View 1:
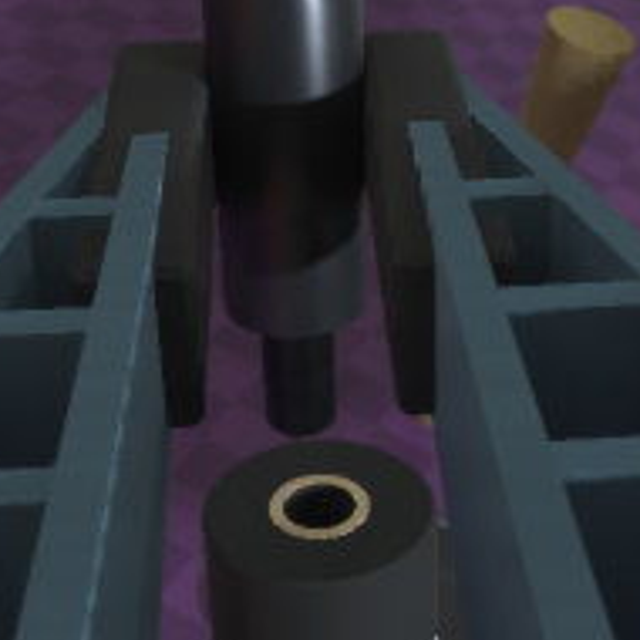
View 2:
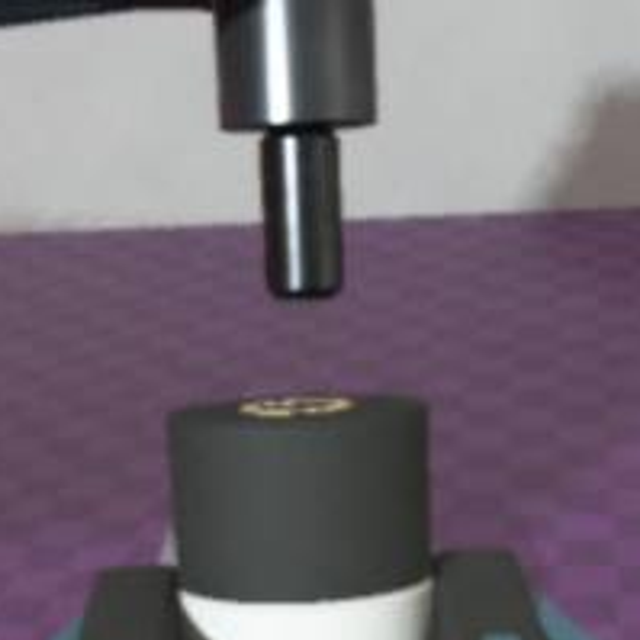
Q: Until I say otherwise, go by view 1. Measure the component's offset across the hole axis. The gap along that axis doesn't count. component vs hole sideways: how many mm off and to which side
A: 1 mm, left

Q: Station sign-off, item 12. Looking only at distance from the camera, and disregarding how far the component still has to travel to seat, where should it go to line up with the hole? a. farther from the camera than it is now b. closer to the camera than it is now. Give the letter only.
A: b

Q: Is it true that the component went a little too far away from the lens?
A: Yes

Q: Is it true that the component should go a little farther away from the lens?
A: No
